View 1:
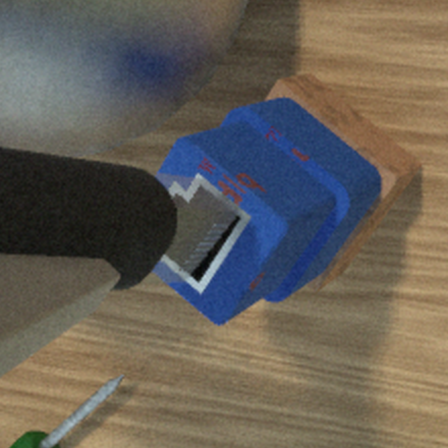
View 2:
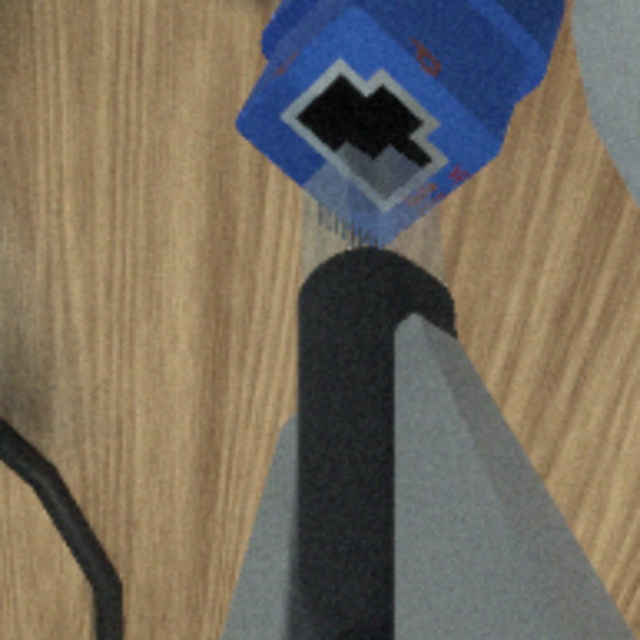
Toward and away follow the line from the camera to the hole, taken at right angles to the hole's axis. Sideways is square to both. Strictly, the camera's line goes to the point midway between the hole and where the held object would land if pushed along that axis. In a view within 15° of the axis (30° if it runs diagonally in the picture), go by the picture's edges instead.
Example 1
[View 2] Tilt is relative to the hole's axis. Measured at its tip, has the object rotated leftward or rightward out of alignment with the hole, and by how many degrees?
Leftward, 15.8°

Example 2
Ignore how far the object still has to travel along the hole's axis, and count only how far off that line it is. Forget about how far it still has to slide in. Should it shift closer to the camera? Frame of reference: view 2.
Yes

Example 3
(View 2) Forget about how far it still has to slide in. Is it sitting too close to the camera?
No

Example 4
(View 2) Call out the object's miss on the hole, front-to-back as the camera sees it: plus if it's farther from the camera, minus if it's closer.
+2 mm

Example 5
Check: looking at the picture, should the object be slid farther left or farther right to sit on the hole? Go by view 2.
Farther left

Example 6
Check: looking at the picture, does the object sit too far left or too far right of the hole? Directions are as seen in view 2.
Too far right

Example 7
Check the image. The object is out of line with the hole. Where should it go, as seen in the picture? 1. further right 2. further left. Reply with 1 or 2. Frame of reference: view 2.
2
